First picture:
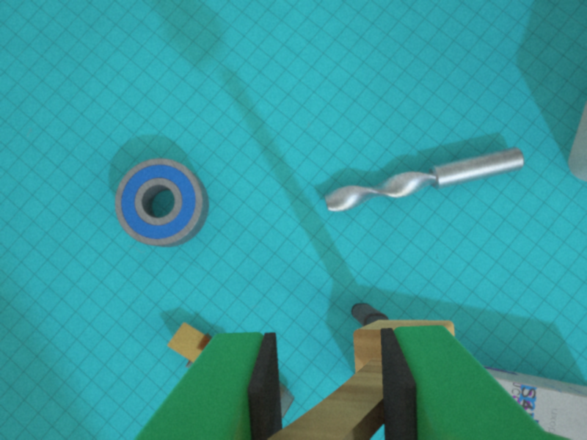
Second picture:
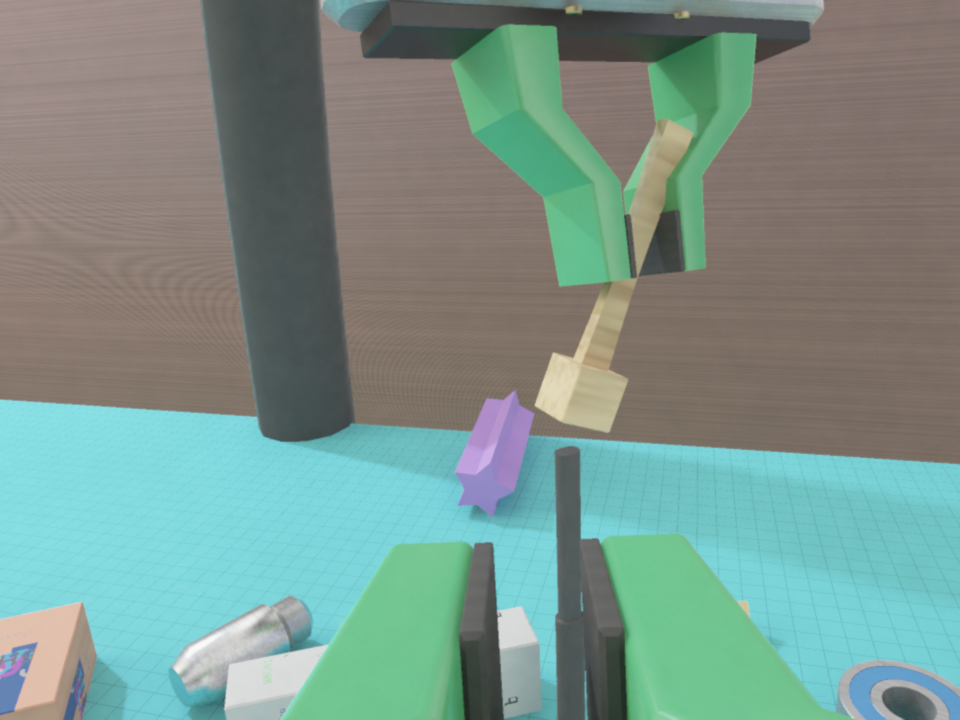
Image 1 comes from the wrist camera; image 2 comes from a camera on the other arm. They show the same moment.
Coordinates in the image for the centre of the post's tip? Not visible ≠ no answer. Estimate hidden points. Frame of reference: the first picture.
[410, 349]

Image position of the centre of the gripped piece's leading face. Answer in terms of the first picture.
[415, 354]

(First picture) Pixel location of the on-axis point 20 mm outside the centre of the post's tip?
[432, 367]

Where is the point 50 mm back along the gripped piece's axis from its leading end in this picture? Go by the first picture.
[333, 429]

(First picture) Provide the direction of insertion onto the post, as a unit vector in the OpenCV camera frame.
[0.03, 0.10, 0.99]

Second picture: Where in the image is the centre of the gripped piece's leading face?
[571, 419]

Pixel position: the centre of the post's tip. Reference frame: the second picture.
[567, 450]

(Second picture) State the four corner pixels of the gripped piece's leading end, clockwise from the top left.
[533, 405], [579, 416], [610, 433], [562, 422]

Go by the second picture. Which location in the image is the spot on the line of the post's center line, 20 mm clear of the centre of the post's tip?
[566, 384]

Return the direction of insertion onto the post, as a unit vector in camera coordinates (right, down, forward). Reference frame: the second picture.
[0.05, 0.94, 0.32]

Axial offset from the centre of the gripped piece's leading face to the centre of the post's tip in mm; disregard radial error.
9.8 mm

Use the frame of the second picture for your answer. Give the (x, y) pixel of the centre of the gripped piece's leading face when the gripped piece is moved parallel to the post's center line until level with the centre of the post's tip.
[571, 451]

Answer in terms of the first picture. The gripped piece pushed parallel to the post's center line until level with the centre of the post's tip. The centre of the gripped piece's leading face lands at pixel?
[406, 346]

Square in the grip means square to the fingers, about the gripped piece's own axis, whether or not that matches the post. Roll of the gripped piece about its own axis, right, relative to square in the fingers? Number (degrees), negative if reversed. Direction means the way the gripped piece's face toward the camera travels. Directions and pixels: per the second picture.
0

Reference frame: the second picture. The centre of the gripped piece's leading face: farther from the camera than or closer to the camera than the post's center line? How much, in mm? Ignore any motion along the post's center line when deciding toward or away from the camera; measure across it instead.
closer, 0.1 mm

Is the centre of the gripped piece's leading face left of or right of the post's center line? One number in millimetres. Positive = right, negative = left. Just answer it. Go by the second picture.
1.3

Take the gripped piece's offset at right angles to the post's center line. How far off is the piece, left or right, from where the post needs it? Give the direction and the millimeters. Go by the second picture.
1.3 mm right

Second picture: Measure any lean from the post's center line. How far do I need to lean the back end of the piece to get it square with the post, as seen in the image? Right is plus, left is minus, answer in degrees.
-20°

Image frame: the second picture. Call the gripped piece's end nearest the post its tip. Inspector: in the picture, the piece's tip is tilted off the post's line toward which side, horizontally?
Left

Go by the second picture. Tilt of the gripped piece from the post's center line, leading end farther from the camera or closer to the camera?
closer
